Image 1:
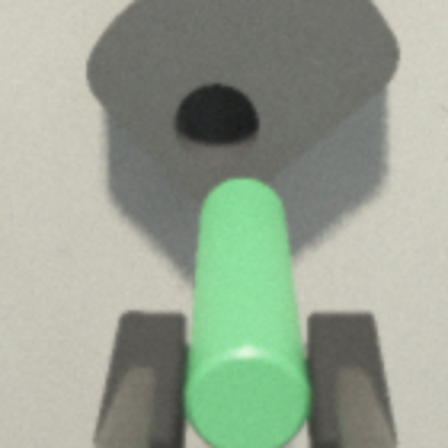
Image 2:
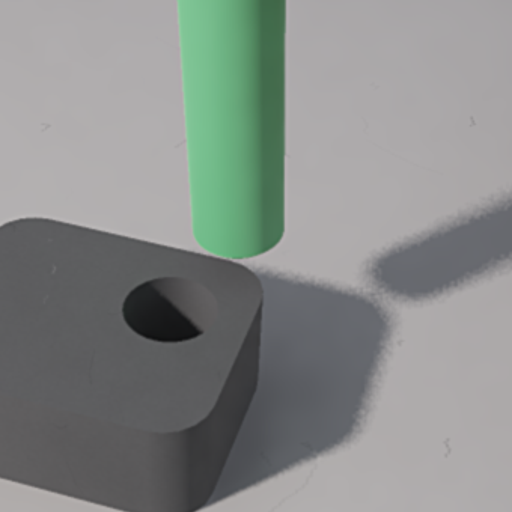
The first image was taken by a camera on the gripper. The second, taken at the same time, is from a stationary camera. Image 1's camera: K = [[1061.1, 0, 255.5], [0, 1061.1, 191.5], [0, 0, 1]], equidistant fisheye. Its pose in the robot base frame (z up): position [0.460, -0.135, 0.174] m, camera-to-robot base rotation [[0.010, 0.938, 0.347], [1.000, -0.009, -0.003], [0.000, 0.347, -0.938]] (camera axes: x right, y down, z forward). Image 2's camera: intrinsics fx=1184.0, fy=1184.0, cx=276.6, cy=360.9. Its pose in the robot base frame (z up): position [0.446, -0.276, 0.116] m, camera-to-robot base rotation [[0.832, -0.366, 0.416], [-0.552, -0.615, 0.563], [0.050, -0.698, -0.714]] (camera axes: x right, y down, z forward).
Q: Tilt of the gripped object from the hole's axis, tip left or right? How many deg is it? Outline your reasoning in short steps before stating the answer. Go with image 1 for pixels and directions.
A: Tip at (242,217)
50 mm back along its center line: (245,324)
If it were straight, that would be at (238,338)
The difference has a component of 5.5 px right
At about 6.55 px/mm, that's 5.5 / 6.55 = 0.8 mm
Its rear end leans asin(0.8 / 50) = 1° that way, so its tip points left
Final answer: left, 1°
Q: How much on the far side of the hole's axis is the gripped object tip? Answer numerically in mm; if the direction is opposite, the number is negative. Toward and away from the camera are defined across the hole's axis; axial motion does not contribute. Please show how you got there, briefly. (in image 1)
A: Image 1: tip at (242,217), hole at (216,124)
Image 2: tip at (238,231), hole at (170,308)
Let g be the gap along the axis, d the offset away from image 1's camera, and s the offset to the right in image 1
s ≈ 6.4 mm
In image 1 it looks 17.5 mm out along the axis: 0.29 g + 0.96 d - 0.05 s = 17.5
In image 2 it looks 13.6 mm out along the axis: 0.73 g + 0.28 d + 0.62 s = 13.6
Solving: g = 6.9 mm, d = 16.5 mm
Final answer: 16.5
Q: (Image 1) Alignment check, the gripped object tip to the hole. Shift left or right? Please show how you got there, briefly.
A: Tip at (242,217), hole at (216,124)
Gap along the axis ≈ 6.8 mm
Pushed straight in, it lands at (242,205)
Its miss has a component of 32.1 px right
Scale that way ≈ 5.01 px/mm
Offset = 32.1 / 5.01 = 6.4 mm
Final answer: left
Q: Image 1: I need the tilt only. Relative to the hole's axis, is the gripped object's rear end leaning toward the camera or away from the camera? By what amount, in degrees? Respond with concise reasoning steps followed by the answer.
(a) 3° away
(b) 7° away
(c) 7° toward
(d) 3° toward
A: If it were straight, the gripped object would be seen about 22° from end-on
It's seen about 19° from end-on
Its rear end leans 22 - 19 = 3° toward the camera, so its tip points away from the camera
Final answer: d
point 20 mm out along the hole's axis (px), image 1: (212,156)
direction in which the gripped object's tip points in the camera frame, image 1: [-0.02, -0.30, 0.95]
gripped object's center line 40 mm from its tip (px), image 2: (232,32)
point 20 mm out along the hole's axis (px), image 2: (168,219)
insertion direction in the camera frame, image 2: [-0.05, 0.70, 0.71]
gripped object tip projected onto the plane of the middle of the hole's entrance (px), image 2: (237,260)
